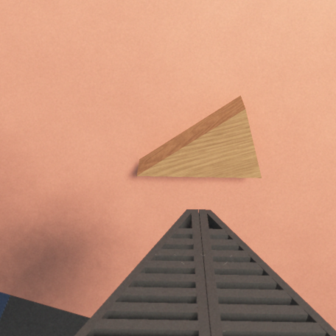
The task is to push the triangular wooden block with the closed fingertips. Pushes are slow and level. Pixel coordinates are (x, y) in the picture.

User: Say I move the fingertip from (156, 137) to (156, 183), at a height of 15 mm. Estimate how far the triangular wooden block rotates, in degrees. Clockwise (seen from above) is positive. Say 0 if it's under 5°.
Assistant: -28
